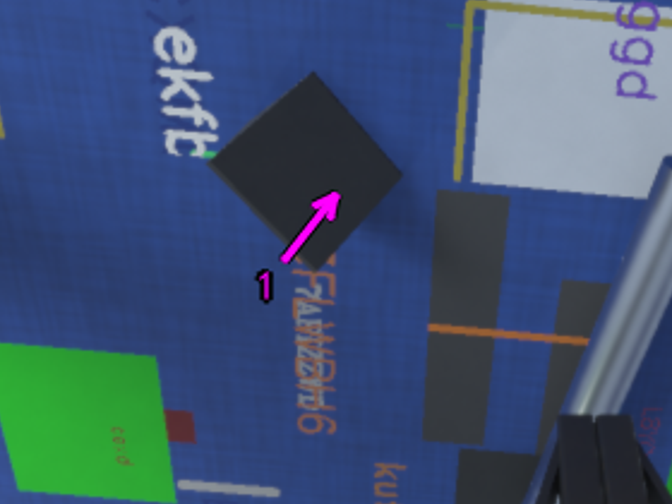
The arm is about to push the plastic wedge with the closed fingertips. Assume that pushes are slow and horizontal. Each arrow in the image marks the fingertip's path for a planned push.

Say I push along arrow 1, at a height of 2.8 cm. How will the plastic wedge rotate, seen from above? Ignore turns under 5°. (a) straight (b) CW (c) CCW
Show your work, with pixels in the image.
The push goes from (285, 259) to (334, 196).
In the image, it goes mostly up.
The center of mass is at (308, 169). Projected to the push's height, it's at (300, 181).
The push's line passes right of the center of mass.
Pushing up, right of the center of mass, turns it counterclockwise.
Answer: c
